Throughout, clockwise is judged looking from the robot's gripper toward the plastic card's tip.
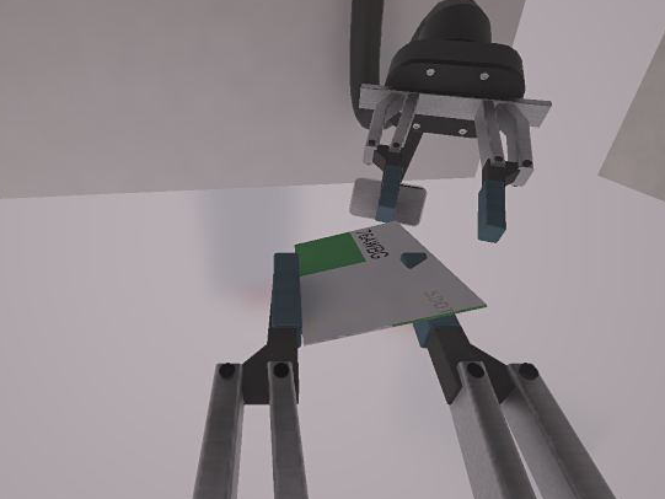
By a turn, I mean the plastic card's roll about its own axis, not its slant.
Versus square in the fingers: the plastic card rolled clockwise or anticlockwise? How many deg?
anticlockwise, 14°

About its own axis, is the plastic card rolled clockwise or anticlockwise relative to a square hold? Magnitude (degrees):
anticlockwise, 14°
